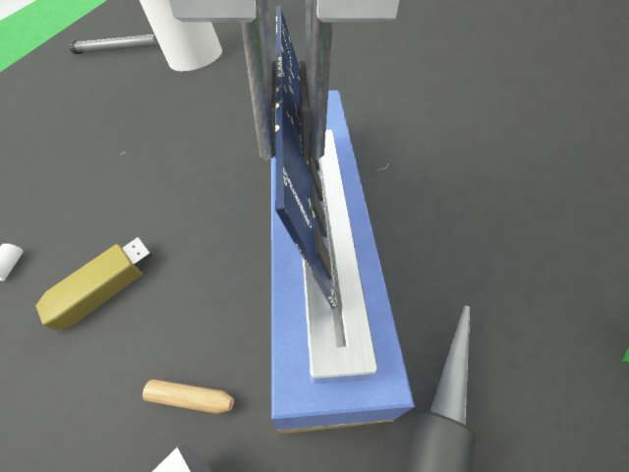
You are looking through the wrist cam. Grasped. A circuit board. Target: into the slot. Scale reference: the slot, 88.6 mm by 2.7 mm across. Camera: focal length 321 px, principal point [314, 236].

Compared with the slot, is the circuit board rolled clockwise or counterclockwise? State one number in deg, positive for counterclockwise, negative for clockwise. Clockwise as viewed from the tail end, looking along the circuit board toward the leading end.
-1
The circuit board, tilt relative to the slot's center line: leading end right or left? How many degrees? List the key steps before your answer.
Leading end at [322, 195]
30 mm back along its center line: [297, 128]
If it were straight, that would be at [327, 122]
The difference has a component of 28.6 px left
At about 3.46 px/mm, that's 28.6 / 3.46 = 8.3 mm
Its tail end leans asin(8.3 / 30) = 16° that way, so its leading end points right
=> right, 16°
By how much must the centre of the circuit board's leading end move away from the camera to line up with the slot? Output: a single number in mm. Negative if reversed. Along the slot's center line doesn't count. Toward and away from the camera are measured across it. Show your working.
Leading end at [322, 195], slot at [325, 218]
Gap along the axis ≈ 1.2 mm
Pushed straight in, it lands at [322, 197]
Its miss has a component of 20.4 px away from the camera
Scale that way ≈ 2.09 px/mm
Offset = 20.4 / 2.09 = 9.8 mm
=> -9.8
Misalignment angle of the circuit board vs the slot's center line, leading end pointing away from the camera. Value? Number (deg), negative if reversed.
+3
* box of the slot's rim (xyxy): [311, 141, 346, 342]
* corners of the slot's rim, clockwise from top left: [311, 141], [318, 141], [346, 341], [336, 342]
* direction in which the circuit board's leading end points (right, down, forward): [0.26, 0.55, 0.80]
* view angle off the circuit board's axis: 43°
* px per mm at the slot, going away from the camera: 2.2
